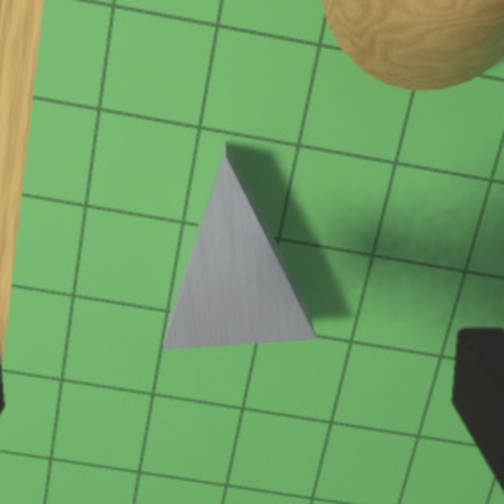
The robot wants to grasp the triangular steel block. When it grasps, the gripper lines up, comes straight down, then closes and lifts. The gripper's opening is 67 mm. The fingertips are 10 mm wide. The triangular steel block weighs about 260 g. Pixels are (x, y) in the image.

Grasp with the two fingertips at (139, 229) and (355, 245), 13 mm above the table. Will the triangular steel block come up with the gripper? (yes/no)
yes
